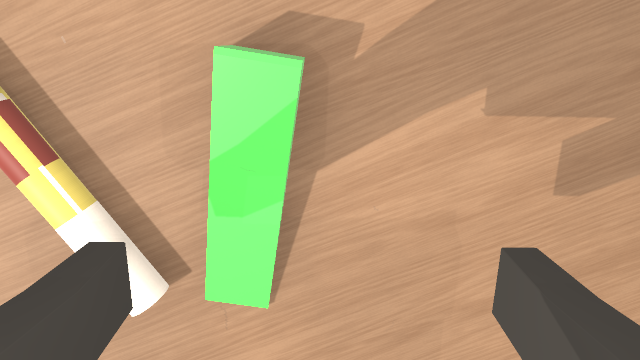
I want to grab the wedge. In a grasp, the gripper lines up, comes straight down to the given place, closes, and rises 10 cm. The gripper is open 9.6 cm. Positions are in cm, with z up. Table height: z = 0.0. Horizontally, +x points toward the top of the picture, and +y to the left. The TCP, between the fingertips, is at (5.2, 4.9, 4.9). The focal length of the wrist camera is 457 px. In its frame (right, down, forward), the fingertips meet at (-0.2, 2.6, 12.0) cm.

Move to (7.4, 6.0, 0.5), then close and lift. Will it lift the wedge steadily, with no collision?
Yes.

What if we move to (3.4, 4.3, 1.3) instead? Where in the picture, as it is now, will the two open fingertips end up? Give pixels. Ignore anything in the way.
(194, 271) and (469, 274)

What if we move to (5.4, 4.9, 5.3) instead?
(121, 275) and (503, 280)

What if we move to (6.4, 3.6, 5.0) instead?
(176, 235) and (554, 240)

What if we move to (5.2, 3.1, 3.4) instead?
(211, 250) and (537, 254)

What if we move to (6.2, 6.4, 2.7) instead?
(104, 209) and (423, 213)

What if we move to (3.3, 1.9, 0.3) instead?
(265, 260) and (524, 263)
